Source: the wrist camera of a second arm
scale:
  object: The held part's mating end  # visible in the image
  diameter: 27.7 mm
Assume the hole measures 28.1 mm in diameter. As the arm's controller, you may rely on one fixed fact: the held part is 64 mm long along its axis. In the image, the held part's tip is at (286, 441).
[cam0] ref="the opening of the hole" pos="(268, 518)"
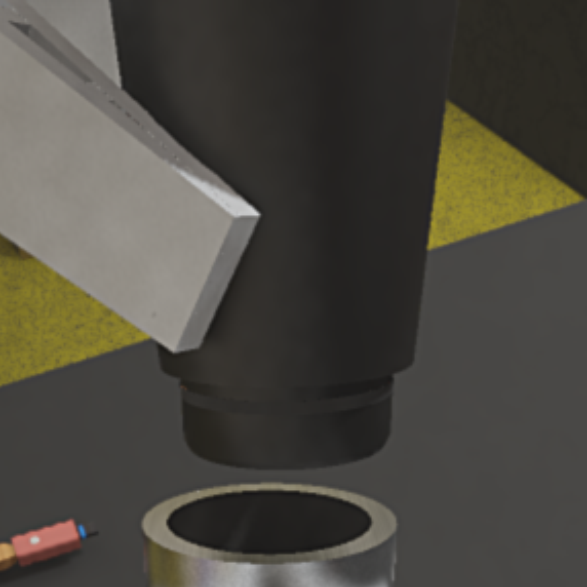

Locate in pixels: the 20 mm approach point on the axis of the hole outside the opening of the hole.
(269, 369)
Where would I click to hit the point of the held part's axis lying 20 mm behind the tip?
(285, 285)
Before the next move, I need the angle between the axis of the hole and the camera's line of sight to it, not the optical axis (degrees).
72
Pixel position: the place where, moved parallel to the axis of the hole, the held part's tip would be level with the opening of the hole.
(285, 512)
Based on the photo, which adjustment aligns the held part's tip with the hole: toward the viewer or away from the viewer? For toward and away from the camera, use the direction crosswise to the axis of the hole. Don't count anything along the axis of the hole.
toward
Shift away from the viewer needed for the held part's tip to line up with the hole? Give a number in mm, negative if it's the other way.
-2.7
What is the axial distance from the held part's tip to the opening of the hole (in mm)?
10.0
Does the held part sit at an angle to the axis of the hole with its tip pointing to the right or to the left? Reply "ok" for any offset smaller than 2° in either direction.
ok
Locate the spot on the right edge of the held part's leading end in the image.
(384, 439)
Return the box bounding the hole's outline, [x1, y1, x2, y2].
[166, 489, 372, 554]
